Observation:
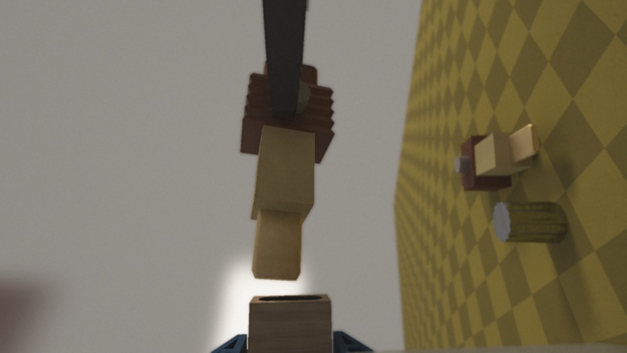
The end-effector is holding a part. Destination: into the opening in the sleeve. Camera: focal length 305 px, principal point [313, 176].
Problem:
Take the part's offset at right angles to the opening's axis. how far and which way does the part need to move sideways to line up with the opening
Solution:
4 mm right

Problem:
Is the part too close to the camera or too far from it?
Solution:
Too far

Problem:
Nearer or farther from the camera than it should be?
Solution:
farther

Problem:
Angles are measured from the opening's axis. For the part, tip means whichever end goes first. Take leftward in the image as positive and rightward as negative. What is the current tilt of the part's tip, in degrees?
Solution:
3°

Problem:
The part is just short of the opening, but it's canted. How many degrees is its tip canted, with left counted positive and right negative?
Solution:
+3°

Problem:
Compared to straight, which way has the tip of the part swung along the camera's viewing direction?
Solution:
Toward the camera
